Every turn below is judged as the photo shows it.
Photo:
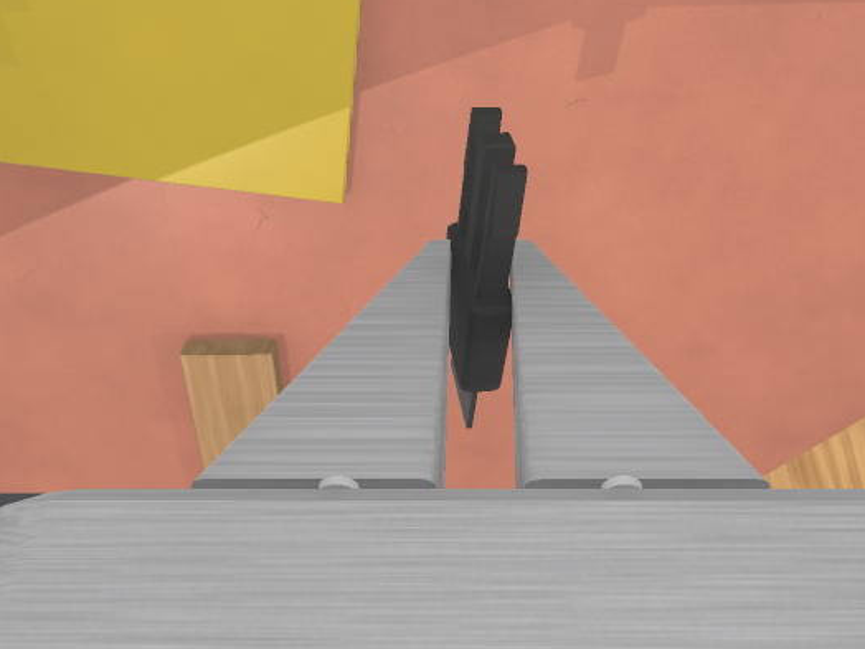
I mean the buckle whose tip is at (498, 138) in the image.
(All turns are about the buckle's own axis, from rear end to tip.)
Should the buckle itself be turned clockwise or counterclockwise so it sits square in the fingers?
clockwise

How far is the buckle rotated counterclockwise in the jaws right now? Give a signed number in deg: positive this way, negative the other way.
12.0
